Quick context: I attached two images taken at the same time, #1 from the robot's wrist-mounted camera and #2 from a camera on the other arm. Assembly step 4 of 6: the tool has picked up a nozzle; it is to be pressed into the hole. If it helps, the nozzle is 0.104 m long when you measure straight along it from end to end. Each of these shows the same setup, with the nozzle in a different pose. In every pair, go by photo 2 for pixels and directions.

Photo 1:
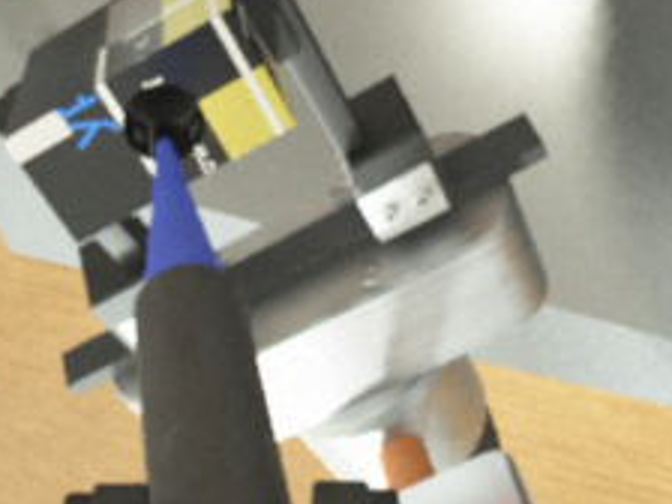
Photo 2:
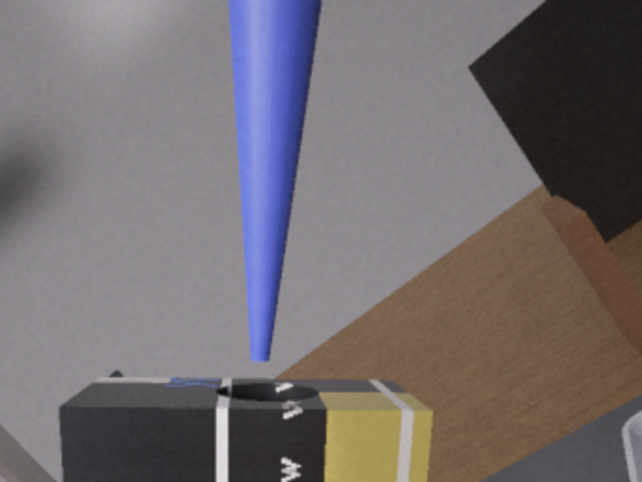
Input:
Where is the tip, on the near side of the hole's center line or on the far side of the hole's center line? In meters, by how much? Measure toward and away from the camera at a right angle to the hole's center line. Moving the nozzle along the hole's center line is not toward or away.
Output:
near side, 0.002 m
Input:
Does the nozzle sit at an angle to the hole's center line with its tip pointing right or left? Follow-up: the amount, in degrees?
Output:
left, 1°

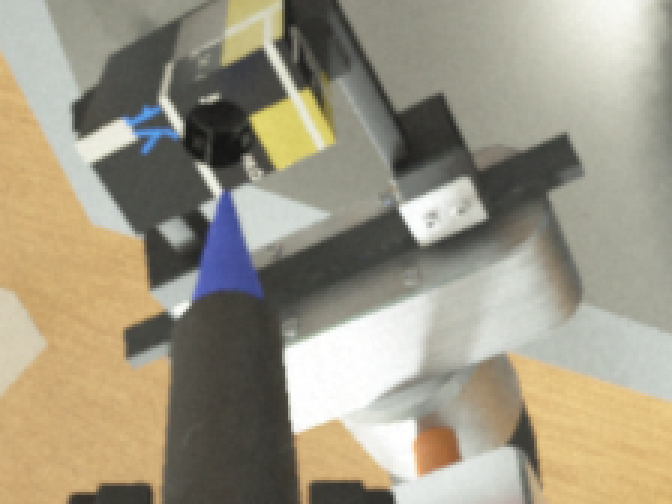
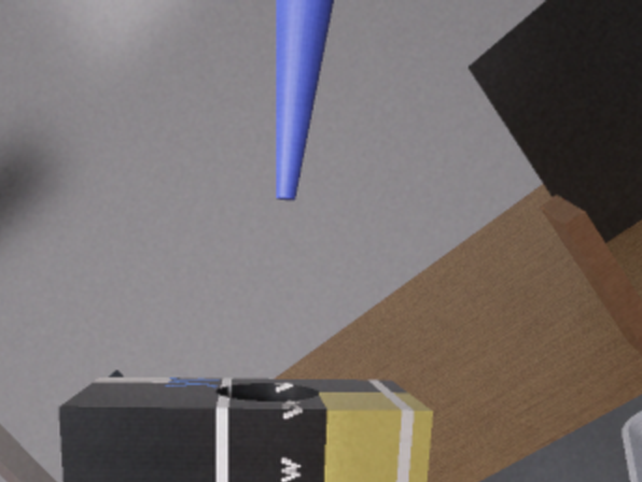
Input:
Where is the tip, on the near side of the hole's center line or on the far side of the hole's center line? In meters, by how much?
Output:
near side, 0.002 m
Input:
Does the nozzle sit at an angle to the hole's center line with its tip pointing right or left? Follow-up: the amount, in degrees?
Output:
left, 4°
